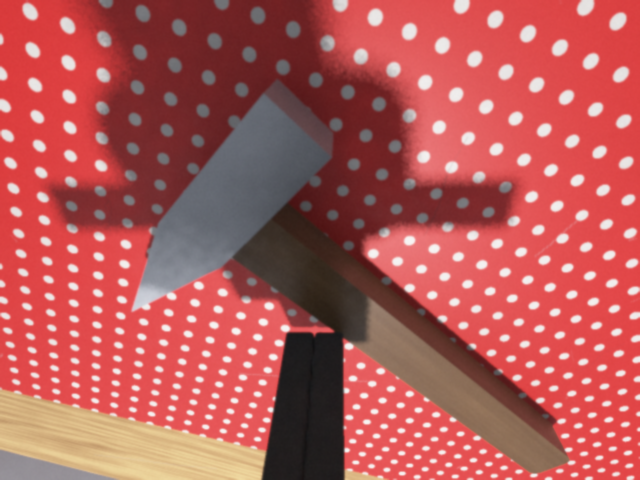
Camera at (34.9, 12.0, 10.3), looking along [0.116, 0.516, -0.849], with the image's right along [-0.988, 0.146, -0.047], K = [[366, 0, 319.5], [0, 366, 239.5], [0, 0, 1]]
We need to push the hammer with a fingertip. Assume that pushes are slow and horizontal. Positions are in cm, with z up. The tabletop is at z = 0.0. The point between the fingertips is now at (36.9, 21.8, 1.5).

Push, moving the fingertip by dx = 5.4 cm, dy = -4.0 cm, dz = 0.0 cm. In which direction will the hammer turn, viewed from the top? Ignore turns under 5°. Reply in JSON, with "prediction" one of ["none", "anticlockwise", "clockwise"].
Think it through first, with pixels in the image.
The push goes from (315, 349) to (122, 271).
In the image, it goes mostly left.
The center of mass is at (259, 224). Projected to the push's height, it's at (255, 234).
The push's line passes below the center of mass.
Pushing left, below the center of mass, turns it clockwise.
Answer: {"prediction": "clockwise"}

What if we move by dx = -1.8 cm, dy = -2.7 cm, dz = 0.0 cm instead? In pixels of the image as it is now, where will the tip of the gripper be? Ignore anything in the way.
(361, 283)
